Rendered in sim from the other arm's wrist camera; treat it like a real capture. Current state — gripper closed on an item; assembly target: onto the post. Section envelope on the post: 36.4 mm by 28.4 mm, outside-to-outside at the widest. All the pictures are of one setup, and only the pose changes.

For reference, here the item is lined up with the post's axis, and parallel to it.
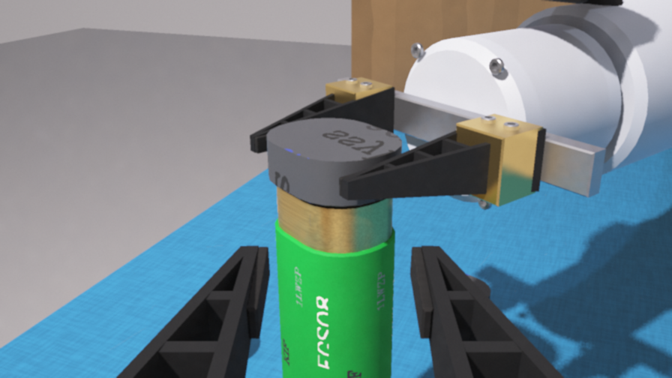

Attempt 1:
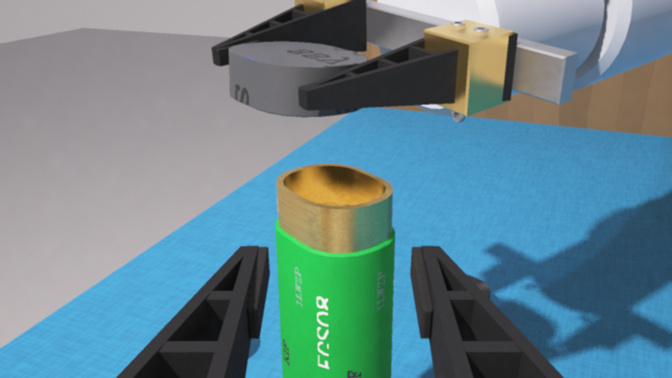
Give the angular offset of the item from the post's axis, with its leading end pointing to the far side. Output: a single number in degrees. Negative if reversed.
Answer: -1

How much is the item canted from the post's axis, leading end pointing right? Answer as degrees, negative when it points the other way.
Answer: -3

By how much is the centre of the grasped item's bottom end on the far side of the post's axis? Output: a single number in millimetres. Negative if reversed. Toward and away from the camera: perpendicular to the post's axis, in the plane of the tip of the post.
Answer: 3

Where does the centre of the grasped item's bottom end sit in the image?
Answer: [296, 98]

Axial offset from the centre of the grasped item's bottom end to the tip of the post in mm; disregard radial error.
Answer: 25 mm

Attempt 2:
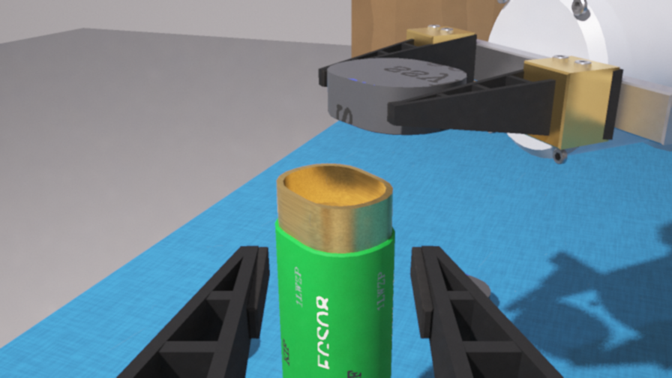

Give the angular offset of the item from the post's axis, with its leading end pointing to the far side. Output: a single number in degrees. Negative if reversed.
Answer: 0

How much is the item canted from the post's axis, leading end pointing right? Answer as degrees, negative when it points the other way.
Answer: 0

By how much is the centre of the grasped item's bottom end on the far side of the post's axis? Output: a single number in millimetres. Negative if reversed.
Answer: 5

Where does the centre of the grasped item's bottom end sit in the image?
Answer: [394, 115]

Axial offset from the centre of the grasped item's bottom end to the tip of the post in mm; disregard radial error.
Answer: 20 mm

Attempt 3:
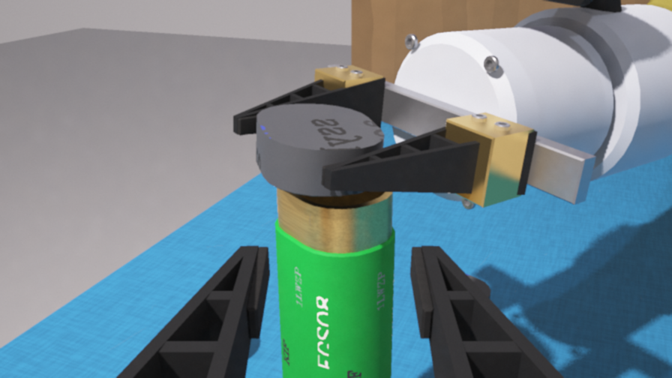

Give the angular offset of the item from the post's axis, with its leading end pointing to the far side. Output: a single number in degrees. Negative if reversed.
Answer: 1

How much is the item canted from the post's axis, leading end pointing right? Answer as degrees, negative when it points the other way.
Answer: -4

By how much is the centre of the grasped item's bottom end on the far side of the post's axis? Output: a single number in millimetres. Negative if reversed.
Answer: -4

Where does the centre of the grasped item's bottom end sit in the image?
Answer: [316, 167]

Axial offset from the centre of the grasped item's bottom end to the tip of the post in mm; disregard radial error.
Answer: 7 mm

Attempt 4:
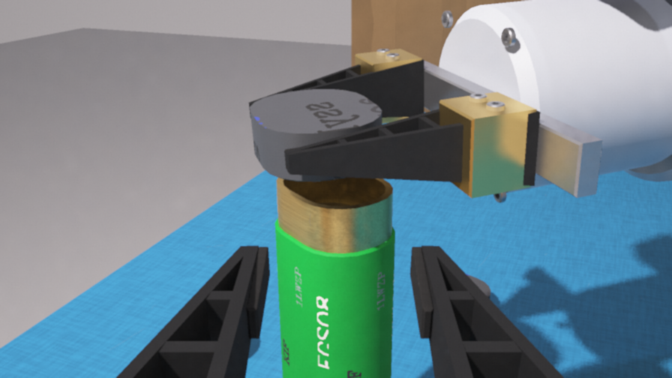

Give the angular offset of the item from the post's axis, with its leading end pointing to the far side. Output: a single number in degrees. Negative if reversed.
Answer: 1

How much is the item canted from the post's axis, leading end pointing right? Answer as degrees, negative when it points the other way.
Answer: 2

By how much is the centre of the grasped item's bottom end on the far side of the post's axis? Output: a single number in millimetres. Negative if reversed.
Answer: -6

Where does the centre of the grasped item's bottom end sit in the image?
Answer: [317, 153]

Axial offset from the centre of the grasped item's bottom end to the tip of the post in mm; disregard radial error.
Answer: 12 mm

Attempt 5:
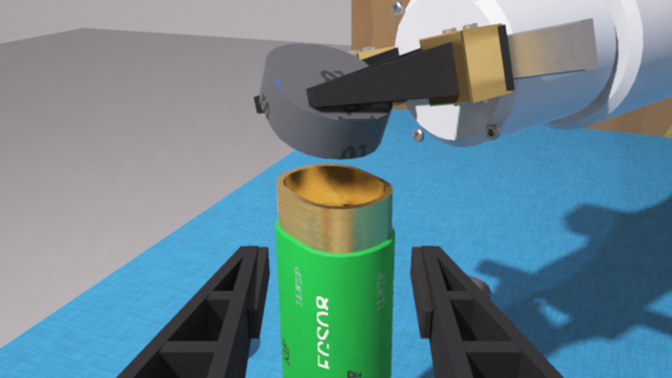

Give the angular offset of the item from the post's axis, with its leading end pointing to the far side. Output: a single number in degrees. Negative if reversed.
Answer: 16

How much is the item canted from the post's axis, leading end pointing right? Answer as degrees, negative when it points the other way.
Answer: -13

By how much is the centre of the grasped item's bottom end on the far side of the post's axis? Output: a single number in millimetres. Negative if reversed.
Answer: 6

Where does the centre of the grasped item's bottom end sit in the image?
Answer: [319, 117]

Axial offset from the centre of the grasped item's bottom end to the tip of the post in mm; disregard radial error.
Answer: 19 mm

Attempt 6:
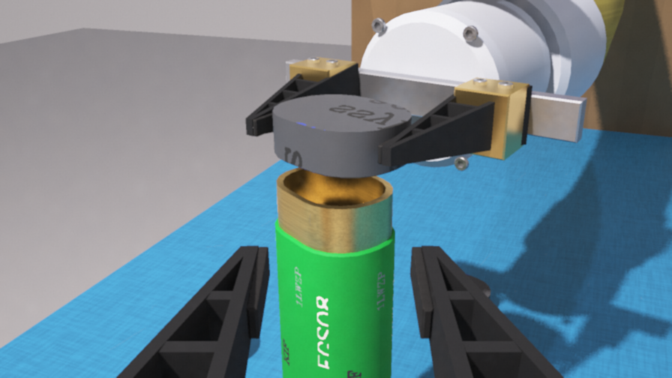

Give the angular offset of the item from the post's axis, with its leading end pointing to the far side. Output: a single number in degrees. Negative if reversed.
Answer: 0

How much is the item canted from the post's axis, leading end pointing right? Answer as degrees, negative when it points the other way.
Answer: 0

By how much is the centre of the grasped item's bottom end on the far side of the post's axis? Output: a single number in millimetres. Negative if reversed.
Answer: 2

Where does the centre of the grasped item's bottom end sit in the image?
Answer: [341, 153]

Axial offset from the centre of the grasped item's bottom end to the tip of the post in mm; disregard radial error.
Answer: 9 mm

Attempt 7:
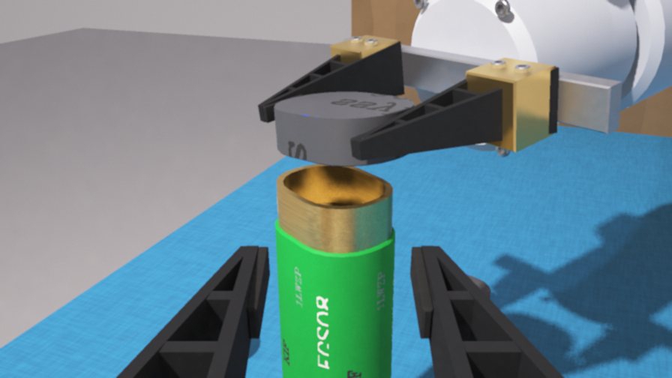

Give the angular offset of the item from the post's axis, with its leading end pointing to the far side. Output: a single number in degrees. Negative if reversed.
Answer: -4

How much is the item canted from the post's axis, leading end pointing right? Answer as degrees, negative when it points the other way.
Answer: 3

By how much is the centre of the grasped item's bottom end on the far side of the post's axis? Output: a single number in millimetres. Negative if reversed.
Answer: 1

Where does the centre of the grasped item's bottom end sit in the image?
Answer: [345, 147]

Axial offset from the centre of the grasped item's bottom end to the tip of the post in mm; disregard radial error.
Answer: 11 mm
